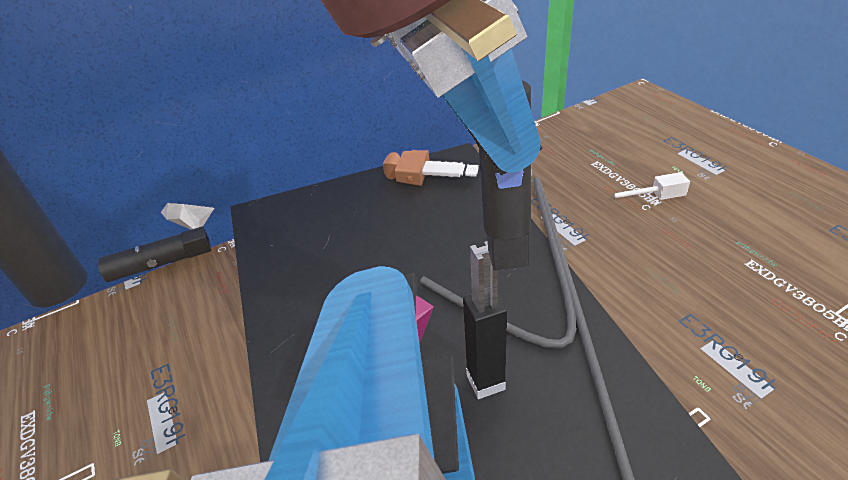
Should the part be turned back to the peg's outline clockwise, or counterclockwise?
counterclockwise
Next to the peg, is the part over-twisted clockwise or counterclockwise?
clockwise
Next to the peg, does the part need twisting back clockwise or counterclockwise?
counterclockwise
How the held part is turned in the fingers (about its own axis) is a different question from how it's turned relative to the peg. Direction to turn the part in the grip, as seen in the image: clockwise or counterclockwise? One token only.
counterclockwise
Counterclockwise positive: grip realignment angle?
+12°
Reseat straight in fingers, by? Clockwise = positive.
-12°
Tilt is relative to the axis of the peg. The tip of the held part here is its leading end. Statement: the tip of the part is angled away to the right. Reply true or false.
true
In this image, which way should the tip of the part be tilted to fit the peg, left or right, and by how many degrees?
Left, 2 degrees
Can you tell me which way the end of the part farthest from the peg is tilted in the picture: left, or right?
Left
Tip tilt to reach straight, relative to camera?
5° away from the camera.
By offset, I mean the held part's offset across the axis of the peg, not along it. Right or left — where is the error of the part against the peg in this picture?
Right
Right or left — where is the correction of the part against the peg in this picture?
Left
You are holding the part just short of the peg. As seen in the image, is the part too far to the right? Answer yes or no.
Yes
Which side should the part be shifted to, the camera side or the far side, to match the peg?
The far side, 7 mm.
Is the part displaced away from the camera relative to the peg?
No
